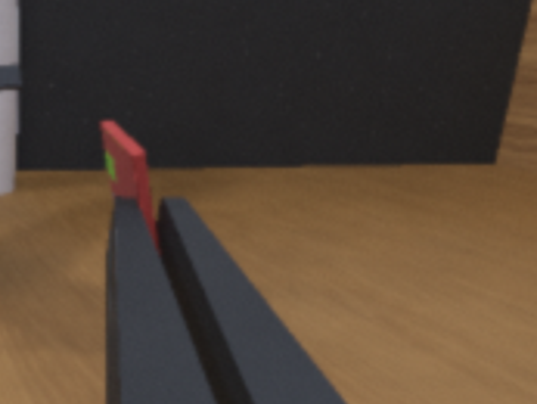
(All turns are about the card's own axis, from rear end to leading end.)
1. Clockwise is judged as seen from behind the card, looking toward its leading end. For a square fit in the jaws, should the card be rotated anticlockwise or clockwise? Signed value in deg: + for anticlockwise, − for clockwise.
-13.5
